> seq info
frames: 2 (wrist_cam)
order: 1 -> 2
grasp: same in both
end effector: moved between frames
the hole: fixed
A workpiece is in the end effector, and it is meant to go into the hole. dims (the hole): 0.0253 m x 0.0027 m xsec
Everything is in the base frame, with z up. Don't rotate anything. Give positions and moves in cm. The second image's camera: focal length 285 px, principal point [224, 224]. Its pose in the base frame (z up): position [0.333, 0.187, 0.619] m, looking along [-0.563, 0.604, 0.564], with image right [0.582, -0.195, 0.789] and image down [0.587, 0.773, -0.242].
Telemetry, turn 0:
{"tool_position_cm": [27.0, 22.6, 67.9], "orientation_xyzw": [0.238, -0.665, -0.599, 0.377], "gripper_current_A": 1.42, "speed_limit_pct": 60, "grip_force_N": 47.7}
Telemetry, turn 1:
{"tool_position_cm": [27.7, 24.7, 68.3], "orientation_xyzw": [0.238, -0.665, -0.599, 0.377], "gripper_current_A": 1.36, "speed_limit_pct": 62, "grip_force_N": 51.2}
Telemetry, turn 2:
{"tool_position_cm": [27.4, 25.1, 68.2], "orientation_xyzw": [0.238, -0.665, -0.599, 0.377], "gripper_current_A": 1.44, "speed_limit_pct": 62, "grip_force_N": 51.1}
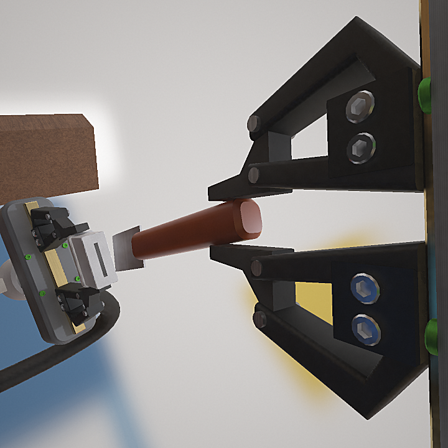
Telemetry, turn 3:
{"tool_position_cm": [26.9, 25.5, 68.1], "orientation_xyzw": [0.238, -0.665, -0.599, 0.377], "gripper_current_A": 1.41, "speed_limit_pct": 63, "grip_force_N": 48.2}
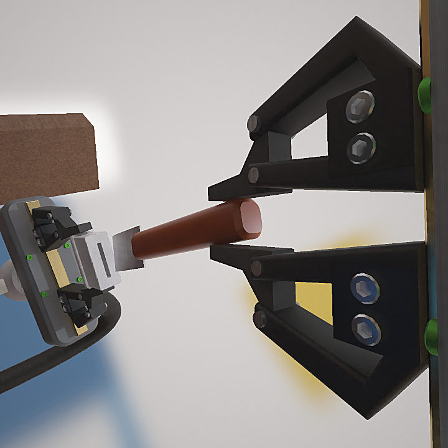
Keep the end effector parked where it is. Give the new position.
[26.9, 25.5, 68.1]

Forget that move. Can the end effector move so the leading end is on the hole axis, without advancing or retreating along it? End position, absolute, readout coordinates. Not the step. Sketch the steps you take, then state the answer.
Now at [26.9, 25.5, 68.1]
Move by [0.3, 0.3, -0.2]
x: 26.9 + 0.3 = 27.2
y: 25.5 + 0.3 = 25.8
z: 68.1 - 0.2 = 67.9
So: [27.2, 25.8, 67.9]

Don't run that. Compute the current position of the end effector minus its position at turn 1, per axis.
[-0.8, 0.8, -0.2]
